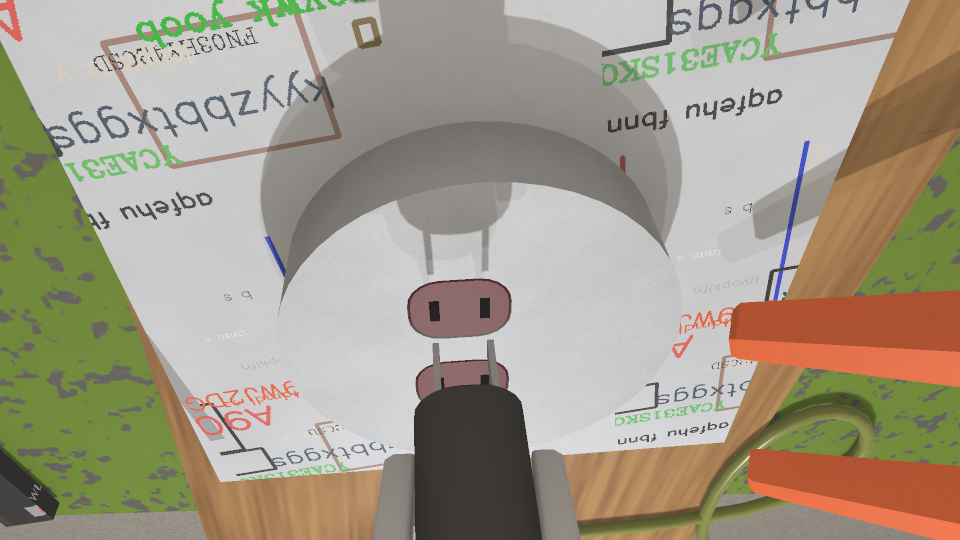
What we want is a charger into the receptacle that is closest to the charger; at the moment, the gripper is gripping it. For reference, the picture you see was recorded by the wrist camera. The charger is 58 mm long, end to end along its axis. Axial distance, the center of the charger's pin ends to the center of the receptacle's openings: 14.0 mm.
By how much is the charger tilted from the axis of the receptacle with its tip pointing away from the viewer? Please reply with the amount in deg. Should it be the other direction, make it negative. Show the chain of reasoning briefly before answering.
If it were straight, the charger would be seen about 50° from end-on
It's seen about 49° from end-on
Its rear end leans 50 - 49 = 1° toward the viewer, so its tip points away from the viewer
So: 1

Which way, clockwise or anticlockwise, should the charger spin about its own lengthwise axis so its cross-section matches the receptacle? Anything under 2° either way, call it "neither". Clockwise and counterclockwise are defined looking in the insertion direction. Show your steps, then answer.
Across its tip, its midline runs from (433, 351) to (493, 347)
Matched to the receptacle, that would run from (433, 351) to (493, 347)
So it's rolled about 0°
So: neither

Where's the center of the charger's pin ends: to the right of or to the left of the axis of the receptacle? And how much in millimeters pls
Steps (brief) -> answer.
Tip at (463, 349), receptacle at (459, 309)
Gap along the axis ≈ 14.0 mm
Pushed straight in, it lands at (459, 306)
Its miss has a component of 0.0 px to the left
Scale that way ≈ 4.0 px/mm
Offset = 0.0 / 4.0 = 0.0 mm
So: 0.0 mm

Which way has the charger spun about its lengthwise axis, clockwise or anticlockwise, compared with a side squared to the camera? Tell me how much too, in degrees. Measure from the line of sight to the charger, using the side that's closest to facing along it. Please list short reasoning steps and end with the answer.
Across its tip, its midline runs from (433, 351) to (493, 347)
Square to the camera, that would run from (433, 351) to (493, 346)
So it's rolled about 2° clockwise
So: Clockwise, 2°

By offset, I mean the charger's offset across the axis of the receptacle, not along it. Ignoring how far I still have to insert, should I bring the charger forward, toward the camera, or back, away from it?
I should bring it back.

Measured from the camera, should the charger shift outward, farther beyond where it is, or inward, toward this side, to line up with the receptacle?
Outward
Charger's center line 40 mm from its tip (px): (476, 507)
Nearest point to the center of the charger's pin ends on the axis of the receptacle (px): (463, 352)
